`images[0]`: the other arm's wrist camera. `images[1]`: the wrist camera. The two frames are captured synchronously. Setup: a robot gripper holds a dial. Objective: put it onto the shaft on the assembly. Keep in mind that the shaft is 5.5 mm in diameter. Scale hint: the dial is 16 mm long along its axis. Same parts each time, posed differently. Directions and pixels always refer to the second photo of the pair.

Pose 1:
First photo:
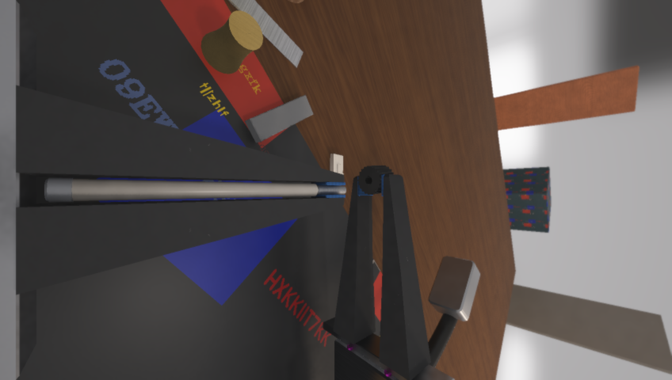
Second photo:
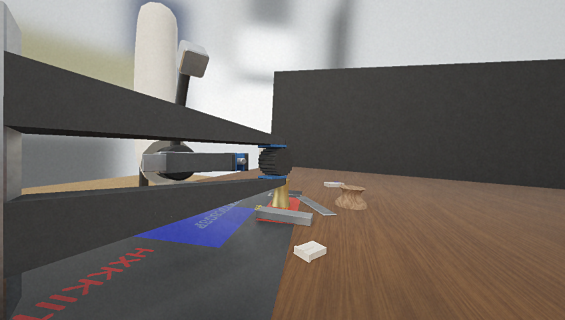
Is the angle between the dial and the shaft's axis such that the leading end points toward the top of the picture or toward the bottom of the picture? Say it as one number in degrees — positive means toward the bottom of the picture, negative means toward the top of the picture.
-2

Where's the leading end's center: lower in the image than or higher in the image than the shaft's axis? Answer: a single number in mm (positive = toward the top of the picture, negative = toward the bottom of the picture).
-0.3

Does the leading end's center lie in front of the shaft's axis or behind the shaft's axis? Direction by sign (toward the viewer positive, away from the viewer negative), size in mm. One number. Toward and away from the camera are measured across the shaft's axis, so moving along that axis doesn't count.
-6.5

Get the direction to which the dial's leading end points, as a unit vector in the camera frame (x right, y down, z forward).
[-0.74, -0.02, 0.68]

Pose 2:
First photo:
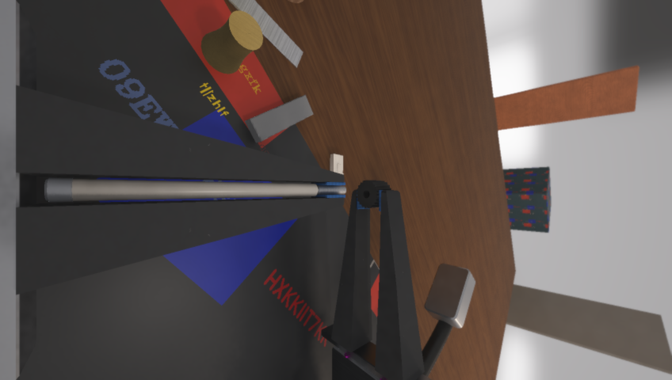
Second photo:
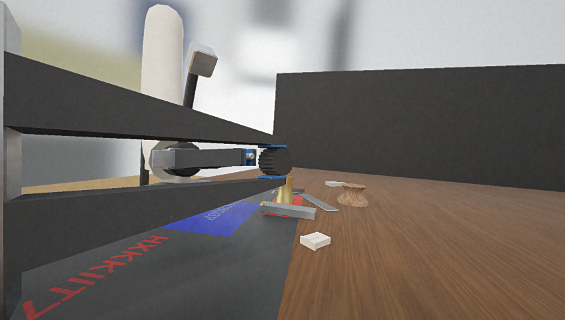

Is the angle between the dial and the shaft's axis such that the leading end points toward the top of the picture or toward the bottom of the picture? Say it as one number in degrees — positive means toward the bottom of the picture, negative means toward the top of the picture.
0

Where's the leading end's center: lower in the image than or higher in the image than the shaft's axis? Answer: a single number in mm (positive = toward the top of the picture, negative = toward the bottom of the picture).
-4.6

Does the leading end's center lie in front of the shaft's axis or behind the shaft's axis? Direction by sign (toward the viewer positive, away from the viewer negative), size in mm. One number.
3.1

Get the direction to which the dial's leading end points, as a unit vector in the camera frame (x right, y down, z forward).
[-0.67, 0.01, 0.74]

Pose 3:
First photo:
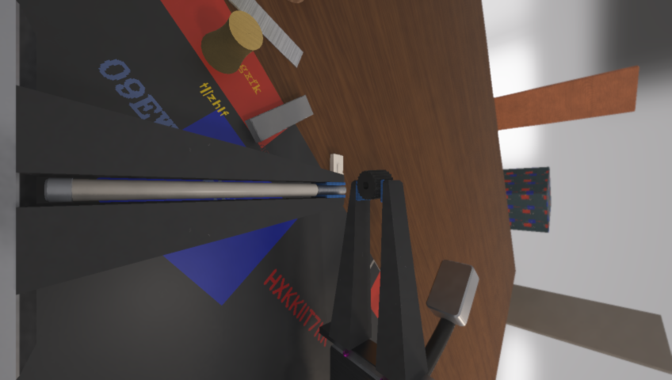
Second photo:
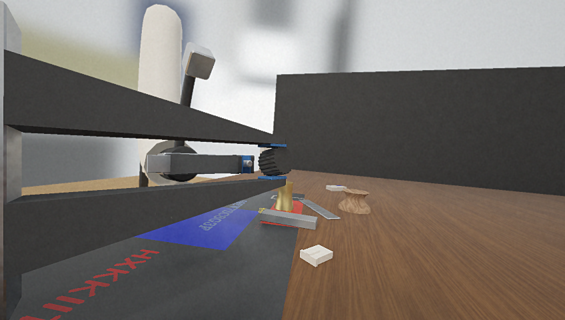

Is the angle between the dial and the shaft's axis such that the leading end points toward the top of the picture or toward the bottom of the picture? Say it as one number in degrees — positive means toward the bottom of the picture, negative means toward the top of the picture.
9

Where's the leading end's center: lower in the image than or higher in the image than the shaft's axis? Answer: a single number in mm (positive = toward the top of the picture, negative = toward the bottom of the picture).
0.2

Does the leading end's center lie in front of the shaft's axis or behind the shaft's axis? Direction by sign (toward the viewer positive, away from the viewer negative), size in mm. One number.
-3.1

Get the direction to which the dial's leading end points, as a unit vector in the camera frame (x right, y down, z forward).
[-0.72, 0.16, 0.67]

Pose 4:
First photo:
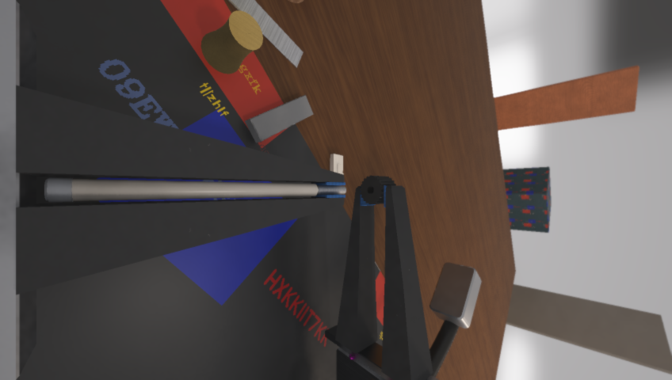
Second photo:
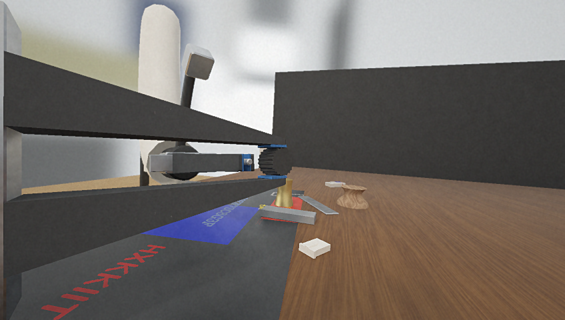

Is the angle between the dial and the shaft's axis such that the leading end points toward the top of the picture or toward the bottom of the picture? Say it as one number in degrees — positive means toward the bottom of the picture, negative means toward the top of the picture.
0

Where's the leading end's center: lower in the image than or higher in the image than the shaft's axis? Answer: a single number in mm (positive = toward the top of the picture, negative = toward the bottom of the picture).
0.0

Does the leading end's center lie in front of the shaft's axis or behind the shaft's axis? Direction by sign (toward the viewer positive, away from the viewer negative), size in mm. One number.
0.0

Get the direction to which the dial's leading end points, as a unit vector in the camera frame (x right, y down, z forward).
[-0.67, 0.01, 0.74]
